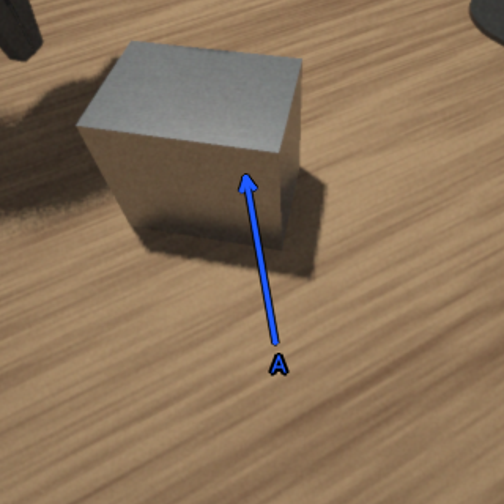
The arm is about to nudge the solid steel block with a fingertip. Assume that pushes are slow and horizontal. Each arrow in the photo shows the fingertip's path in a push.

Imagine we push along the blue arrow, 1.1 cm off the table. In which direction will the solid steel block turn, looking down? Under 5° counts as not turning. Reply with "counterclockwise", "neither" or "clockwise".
counterclockwise
